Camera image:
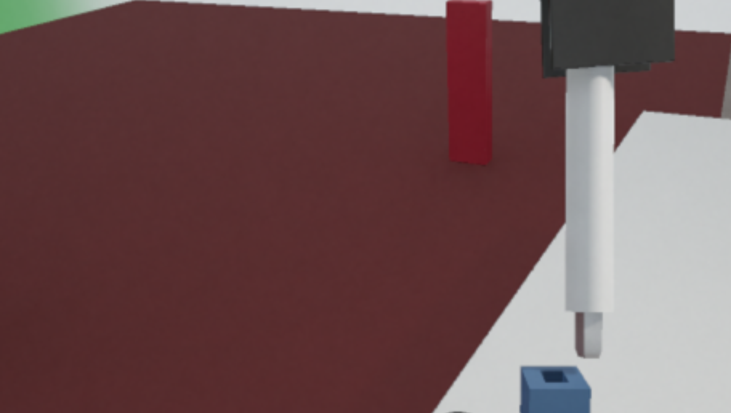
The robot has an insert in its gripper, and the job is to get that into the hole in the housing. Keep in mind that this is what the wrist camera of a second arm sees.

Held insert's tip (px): (588, 357)
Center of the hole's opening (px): (554, 376)
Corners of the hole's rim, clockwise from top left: (539, 370), (562, 370), (569, 382), (545, 382)
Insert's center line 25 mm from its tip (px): (588, 224)
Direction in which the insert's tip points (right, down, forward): [-0.01, 1.00, -0.03]
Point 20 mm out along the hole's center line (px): (557, 270)
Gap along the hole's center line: 3.3 mm
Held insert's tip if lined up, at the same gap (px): (554, 359)
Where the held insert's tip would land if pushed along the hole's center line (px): (587, 374)
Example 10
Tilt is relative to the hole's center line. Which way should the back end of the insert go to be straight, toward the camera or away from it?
Toward the camera, by 11°.
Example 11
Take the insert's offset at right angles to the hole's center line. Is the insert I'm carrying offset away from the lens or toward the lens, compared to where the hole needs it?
It's offset away from the lens.
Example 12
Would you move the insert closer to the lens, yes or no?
Yes
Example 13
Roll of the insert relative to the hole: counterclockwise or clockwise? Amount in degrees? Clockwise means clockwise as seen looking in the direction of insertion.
4° counterclockwise
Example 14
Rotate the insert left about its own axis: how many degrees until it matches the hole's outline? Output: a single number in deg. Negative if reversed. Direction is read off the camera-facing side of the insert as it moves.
4
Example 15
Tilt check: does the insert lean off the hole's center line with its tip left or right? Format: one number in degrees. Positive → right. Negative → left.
1
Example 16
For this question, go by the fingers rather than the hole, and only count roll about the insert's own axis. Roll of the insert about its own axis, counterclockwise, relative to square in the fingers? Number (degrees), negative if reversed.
8
